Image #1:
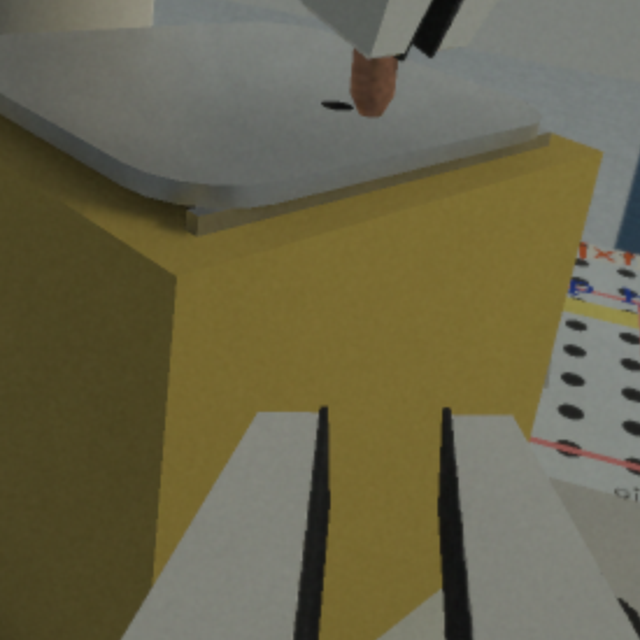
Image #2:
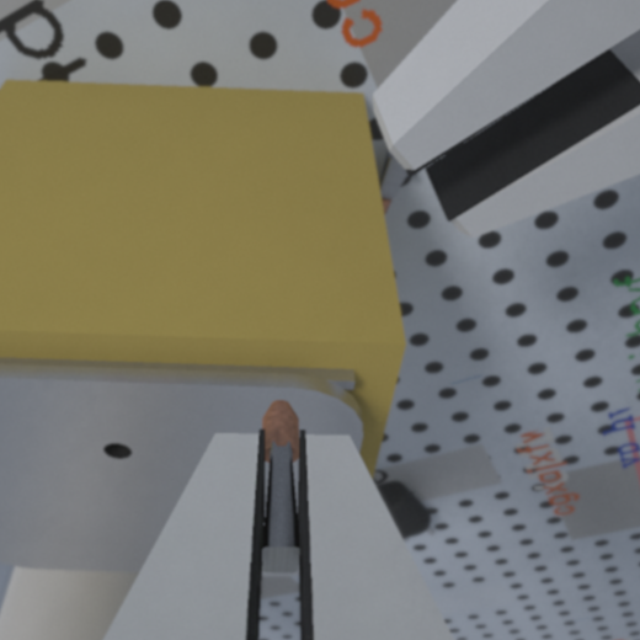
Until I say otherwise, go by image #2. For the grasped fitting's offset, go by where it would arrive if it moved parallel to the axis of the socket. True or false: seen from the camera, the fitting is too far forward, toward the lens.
True
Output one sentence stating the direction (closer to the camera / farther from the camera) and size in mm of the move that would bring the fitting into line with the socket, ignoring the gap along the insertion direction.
Move it 47.8 mm farther from the camera.
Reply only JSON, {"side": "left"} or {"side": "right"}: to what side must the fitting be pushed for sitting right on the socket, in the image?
{"side": "left"}
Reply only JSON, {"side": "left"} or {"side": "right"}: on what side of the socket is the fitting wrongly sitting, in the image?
{"side": "right"}
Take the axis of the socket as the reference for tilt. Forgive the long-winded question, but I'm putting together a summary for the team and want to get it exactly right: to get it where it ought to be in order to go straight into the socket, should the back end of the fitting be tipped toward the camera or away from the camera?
Toward
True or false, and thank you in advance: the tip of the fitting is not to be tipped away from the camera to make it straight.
False
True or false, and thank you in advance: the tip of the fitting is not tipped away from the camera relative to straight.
True
